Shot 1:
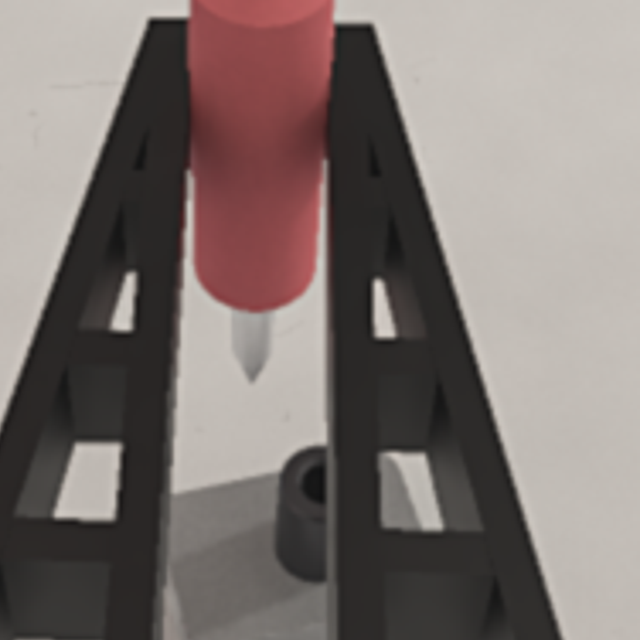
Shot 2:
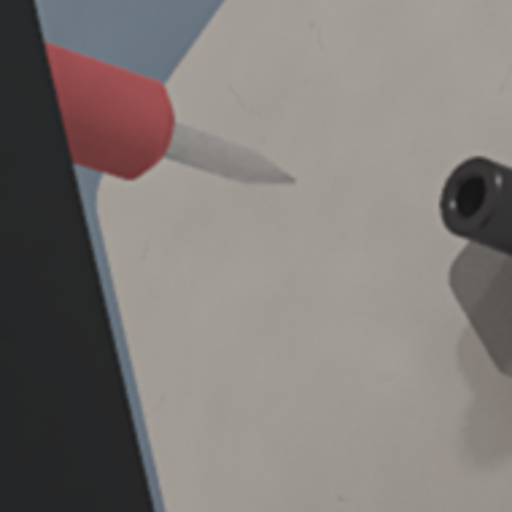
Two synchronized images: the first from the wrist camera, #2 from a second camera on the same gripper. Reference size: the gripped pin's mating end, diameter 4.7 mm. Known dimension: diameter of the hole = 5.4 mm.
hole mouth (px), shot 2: (467, 195)
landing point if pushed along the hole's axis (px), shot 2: (416, 226)

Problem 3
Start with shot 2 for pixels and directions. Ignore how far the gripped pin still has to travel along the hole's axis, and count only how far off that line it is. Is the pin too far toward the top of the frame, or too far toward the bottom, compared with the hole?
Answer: Too far toward the bottom
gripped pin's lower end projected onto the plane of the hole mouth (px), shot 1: (246, 470)
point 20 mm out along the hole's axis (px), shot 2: (339, 147)

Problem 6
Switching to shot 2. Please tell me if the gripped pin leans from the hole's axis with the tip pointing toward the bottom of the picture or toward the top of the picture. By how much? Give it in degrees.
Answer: up, 1°
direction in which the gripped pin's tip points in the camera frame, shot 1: [0.00, 0.68, 0.73]
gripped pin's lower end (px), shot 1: (251, 381)
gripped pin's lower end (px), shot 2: (295, 182)
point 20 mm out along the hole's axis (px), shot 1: (334, 390)
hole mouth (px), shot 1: (323, 481)

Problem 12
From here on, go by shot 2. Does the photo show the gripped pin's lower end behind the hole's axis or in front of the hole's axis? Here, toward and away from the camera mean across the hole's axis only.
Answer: behind
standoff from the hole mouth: 19.5 mm
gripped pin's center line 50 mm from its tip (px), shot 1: (259, 85)
